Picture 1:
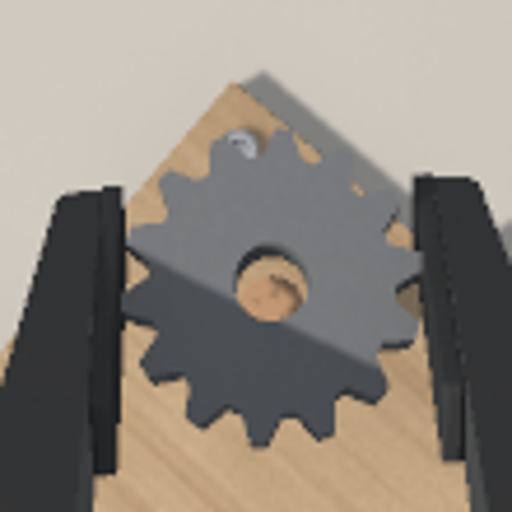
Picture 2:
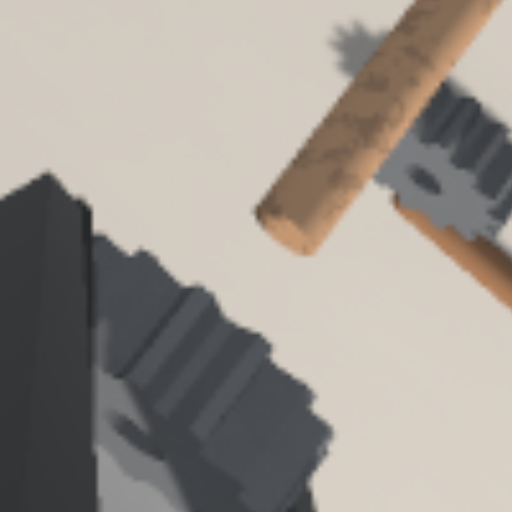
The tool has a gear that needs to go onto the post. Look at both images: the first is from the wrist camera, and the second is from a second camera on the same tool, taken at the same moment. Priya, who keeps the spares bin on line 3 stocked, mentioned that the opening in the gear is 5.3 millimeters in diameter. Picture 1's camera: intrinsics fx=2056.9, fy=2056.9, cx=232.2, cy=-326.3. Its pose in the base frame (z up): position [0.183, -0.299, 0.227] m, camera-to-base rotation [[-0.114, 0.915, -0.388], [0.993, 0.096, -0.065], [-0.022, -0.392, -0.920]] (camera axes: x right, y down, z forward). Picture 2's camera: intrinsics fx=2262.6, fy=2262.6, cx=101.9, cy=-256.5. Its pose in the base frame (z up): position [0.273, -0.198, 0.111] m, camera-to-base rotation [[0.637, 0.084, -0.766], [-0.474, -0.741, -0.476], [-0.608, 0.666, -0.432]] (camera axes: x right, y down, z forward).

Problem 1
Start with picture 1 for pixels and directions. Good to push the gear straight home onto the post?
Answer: Yes. It's lined up and straight, so push it straight on.
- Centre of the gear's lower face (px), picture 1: (271, 294)
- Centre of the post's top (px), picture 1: (272, 308)
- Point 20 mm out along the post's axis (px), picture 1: (271, 277)
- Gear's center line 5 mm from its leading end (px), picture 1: (271, 285)
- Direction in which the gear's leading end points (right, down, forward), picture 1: [0.02, 0.40, 0.92]
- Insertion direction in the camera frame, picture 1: [0.02, 0.39, 0.92]
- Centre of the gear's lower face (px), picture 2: (199, 344)
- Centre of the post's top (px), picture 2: (284, 231)
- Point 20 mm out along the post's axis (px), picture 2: (105, 468)
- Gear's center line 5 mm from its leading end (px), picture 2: (153, 403)
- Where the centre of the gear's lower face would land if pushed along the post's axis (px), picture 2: (284, 231)
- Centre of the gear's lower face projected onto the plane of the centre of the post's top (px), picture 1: (272, 308)

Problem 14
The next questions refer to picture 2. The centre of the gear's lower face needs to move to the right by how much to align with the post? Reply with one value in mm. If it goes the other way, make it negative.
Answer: 0.0
